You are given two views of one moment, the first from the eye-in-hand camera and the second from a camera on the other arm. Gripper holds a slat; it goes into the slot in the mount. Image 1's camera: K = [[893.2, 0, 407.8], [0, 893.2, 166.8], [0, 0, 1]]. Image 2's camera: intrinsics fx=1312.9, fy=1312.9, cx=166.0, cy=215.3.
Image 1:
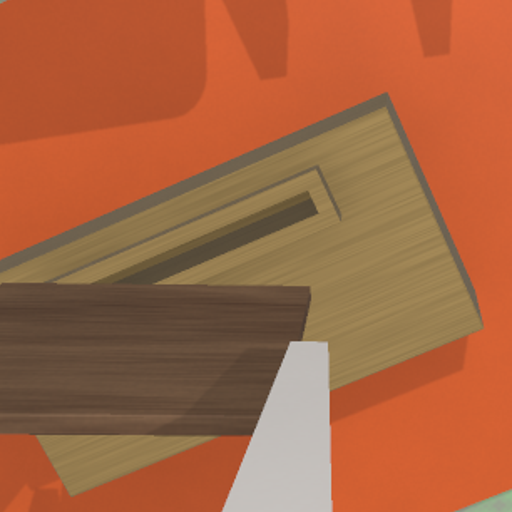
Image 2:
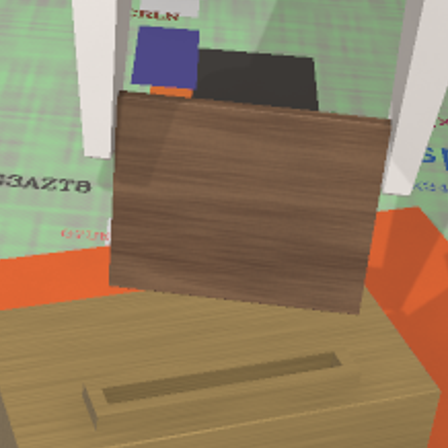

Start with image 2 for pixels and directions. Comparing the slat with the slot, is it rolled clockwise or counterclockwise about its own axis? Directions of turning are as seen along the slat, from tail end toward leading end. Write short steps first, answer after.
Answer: Across its leading end, its midline runs from (109, 282) to (358, 311)
Matched to the slot, that would run from (112, 314) to (347, 280)
So it's rolled about 25° clockwise
Answer: clockwise
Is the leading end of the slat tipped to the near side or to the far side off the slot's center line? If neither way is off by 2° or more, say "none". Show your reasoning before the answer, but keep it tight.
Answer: If it were straight, the slat would be seen about 53° from end-on
It's seen about 54° from end-on
Its tail end leans 54 - 53 = 1° to the far side, so its leading end points to the near side
Answer: none
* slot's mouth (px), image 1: (187, 255)
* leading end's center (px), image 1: (157, 291)
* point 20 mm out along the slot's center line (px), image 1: (160, 290)
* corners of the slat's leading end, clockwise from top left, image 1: (2, 282), (310, 285), (310, 300), (4, 297)
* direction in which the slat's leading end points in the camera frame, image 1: [-0.02, -0.23, 0.97]
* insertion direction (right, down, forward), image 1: [-0.01, -0.21, 0.98]
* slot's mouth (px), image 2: (224, 377)
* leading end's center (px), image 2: (233, 297)
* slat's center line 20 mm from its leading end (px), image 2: (241, 217)
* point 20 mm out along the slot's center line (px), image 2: (233, 306)
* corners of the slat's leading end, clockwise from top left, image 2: (110, 278), (358, 307), (358, 315), (108, 286)
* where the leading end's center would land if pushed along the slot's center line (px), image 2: (223, 379)
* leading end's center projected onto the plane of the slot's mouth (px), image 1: (188, 251)
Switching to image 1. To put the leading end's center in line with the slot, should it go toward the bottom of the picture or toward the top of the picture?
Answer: down
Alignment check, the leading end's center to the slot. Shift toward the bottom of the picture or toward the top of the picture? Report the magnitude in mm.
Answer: 0.9 mm down
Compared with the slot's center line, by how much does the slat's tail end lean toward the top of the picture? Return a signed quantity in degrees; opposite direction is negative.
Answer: -1
